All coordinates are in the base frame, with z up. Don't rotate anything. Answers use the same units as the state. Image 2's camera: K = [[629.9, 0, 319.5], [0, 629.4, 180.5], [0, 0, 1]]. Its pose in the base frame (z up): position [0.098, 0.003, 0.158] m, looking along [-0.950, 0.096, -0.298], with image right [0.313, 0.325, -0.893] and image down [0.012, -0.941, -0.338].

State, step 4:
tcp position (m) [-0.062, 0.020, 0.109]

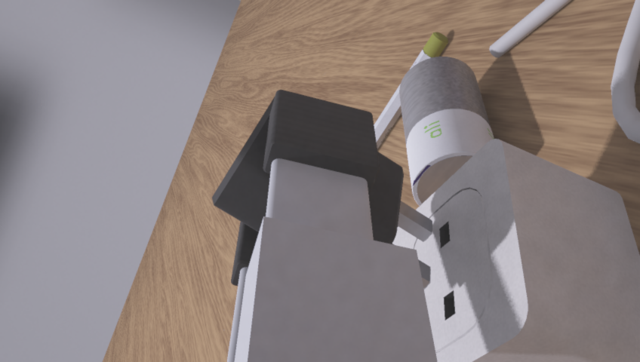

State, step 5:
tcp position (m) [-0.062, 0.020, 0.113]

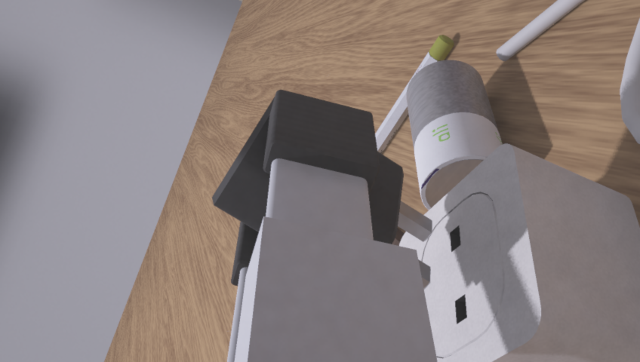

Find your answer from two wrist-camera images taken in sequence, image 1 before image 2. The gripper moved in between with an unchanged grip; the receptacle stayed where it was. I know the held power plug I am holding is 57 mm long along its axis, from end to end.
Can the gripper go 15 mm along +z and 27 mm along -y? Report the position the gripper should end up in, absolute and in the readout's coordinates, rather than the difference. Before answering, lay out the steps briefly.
Now at [-0.062, 0.020, 0.113]
Move by [0.000, -0.027, 0.015]
x: -0.062 + 0.000 = -0.062
y: 0.020 - 0.027 = -0.007
z: 0.113 + 0.015 = 0.128
Answer: [-0.062, -0.007, 0.128]
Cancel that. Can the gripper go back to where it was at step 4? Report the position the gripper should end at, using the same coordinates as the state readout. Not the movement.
[-0.062, 0.020, 0.109]
